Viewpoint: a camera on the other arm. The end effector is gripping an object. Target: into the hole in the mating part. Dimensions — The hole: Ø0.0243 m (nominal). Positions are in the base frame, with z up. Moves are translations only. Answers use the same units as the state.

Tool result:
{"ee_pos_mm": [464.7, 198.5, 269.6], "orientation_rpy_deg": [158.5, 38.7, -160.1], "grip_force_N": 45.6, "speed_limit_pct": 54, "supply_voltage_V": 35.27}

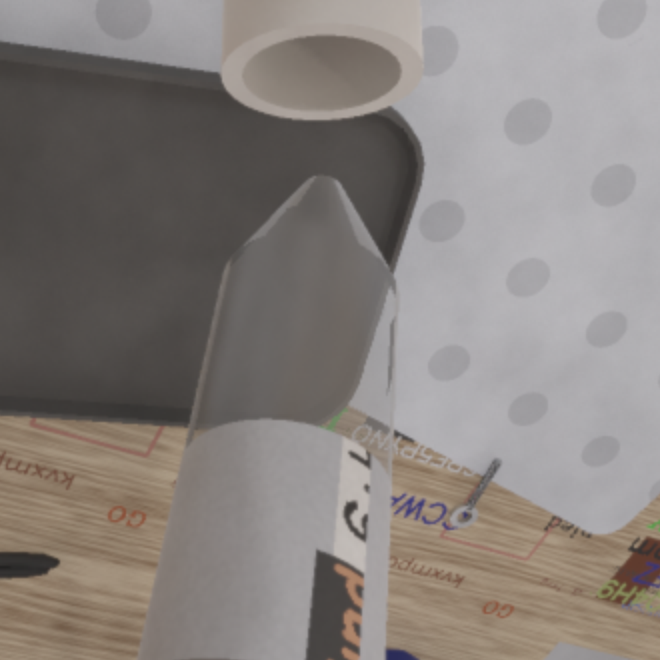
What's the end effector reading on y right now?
198.5 mm
